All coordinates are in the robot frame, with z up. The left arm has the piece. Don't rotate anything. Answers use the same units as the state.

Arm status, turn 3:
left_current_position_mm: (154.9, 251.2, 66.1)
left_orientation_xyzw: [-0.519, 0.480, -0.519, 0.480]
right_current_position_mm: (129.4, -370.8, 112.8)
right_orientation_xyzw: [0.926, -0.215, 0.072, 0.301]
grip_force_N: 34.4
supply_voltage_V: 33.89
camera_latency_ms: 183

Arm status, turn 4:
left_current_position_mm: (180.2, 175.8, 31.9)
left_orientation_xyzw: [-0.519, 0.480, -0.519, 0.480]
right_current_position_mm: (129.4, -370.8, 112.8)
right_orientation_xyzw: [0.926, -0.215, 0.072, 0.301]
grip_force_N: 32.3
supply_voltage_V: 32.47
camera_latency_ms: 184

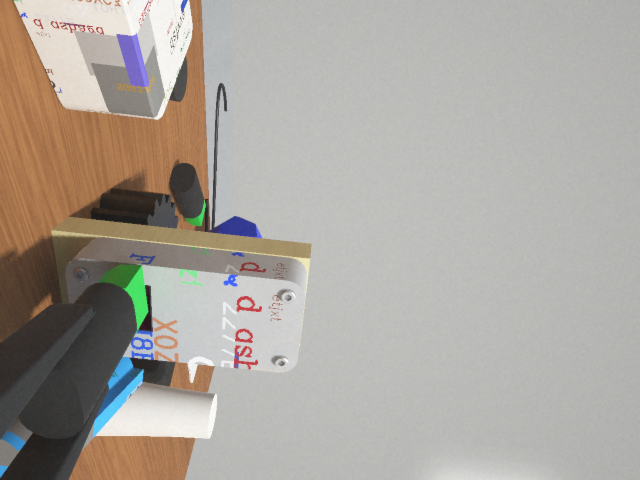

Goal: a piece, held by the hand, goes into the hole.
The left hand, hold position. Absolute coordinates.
(180.2, 175.8, 31.9)

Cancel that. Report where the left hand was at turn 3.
(154.9, 251.2, 66.1)
